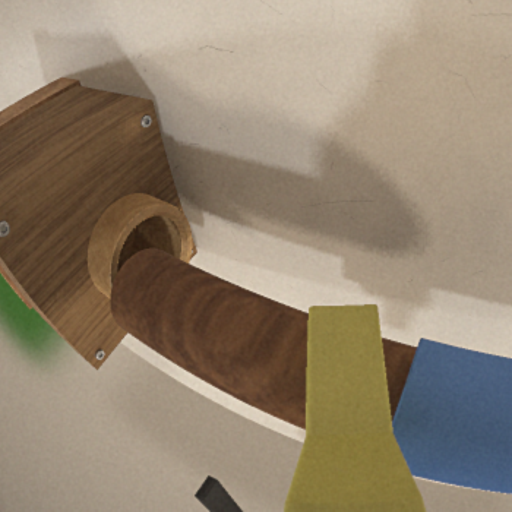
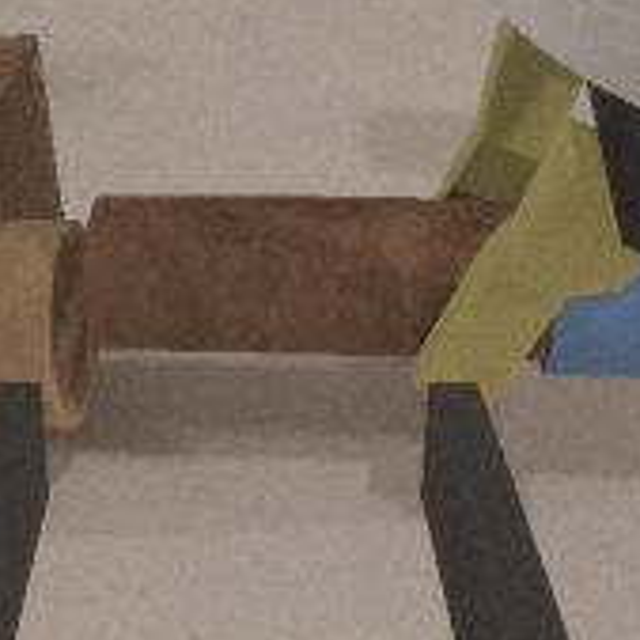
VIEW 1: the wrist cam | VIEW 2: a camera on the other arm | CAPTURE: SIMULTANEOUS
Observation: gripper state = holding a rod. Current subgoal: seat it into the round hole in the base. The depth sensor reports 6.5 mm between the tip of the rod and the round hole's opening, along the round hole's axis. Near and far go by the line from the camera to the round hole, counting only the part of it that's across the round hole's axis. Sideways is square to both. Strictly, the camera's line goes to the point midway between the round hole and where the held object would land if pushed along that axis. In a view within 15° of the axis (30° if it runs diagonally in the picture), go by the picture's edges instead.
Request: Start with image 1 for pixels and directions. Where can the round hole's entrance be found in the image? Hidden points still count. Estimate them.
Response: (155, 260)
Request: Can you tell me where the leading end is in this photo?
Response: (144, 291)
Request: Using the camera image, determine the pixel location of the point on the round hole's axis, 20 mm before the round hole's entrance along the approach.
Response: (196, 282)
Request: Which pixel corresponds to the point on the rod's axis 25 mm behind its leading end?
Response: (201, 323)
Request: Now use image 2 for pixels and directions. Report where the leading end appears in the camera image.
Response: (101, 272)
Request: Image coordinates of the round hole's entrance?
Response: (75, 324)
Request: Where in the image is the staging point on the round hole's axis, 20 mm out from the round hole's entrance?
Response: (174, 327)
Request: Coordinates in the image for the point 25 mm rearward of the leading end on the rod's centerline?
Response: (229, 273)
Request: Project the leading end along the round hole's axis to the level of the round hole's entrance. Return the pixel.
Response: (68, 271)
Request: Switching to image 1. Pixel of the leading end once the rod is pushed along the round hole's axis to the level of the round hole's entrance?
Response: (132, 283)
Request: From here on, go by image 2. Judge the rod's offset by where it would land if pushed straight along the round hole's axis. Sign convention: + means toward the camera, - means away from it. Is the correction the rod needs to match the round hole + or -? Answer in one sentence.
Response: The correction is -.
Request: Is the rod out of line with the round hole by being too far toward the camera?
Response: Yes
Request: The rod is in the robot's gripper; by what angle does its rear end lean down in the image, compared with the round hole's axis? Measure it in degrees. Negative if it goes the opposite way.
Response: -1
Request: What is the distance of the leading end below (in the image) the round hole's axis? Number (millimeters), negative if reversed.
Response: -10
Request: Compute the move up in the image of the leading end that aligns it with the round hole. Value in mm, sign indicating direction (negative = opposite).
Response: -10
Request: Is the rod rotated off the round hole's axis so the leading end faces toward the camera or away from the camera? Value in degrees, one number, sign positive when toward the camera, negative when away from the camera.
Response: +1
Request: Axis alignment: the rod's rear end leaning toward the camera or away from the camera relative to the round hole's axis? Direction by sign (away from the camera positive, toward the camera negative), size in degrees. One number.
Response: +1
